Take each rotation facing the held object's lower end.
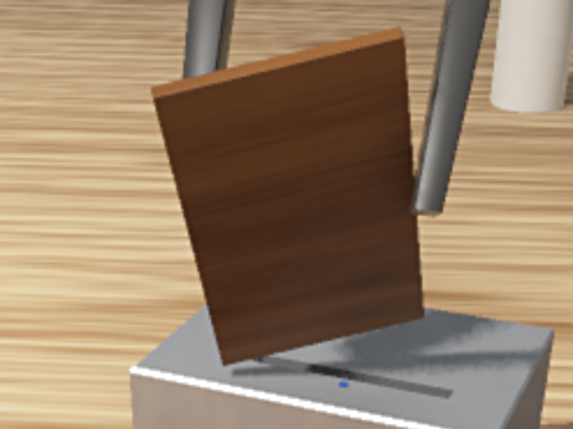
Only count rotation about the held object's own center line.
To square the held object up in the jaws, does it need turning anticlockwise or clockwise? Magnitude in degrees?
18° anticlockwise
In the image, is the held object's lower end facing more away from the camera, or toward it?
away
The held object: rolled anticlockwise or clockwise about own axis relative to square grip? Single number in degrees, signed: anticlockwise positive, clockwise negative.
-18
